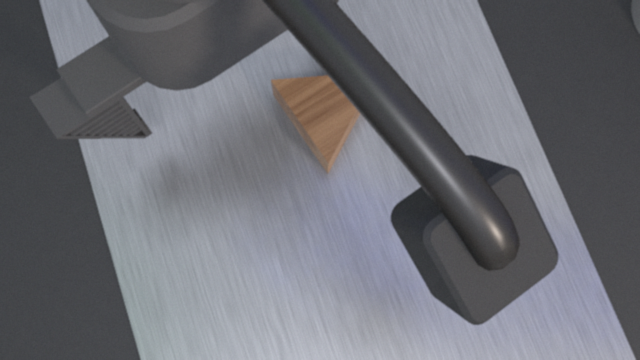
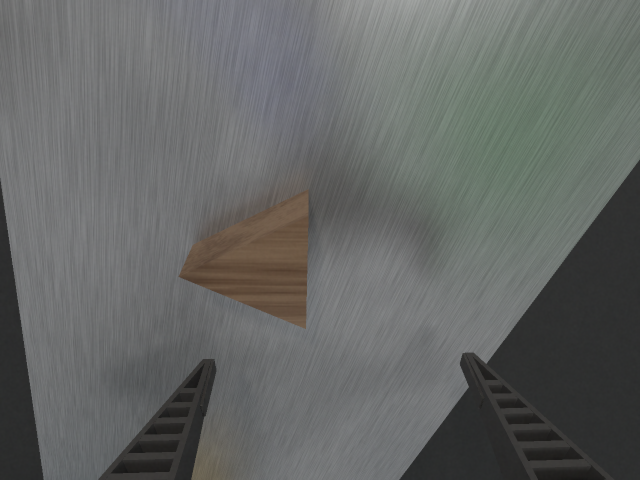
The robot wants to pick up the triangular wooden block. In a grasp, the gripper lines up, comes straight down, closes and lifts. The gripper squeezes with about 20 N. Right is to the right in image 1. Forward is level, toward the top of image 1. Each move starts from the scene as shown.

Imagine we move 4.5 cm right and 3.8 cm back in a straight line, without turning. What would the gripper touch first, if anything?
Nothing

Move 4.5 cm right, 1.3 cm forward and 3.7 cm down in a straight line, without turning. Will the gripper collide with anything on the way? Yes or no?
Yes

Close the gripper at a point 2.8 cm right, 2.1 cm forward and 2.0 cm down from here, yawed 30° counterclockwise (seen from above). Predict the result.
A finger catches its edge, and pushes it aside.

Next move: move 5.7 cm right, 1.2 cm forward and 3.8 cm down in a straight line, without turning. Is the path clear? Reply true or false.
false

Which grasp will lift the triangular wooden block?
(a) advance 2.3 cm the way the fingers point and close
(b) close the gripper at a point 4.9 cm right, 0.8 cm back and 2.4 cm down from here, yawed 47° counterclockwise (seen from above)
(b)
